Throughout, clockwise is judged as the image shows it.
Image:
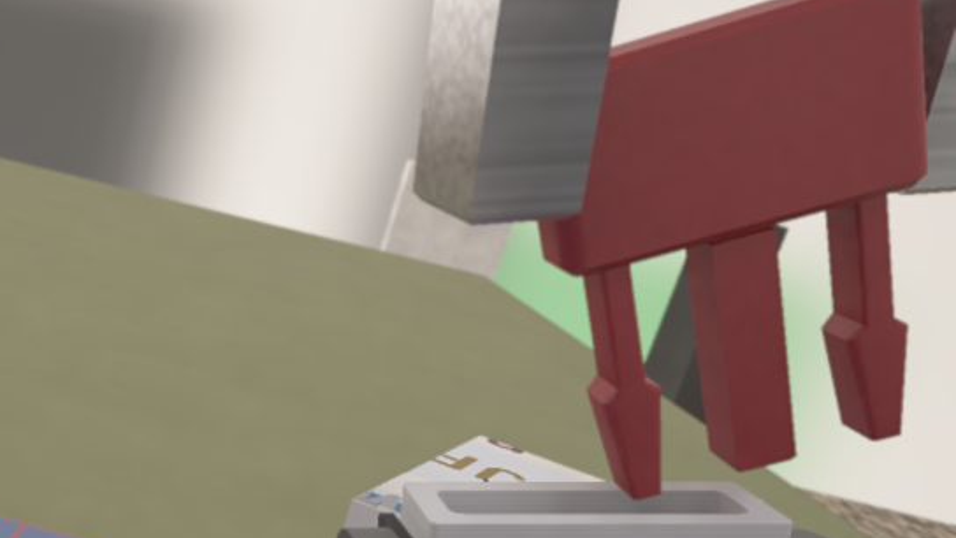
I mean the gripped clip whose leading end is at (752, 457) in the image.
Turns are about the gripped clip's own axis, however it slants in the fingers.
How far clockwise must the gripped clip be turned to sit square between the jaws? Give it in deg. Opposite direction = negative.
-16
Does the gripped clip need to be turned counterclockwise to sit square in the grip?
yes
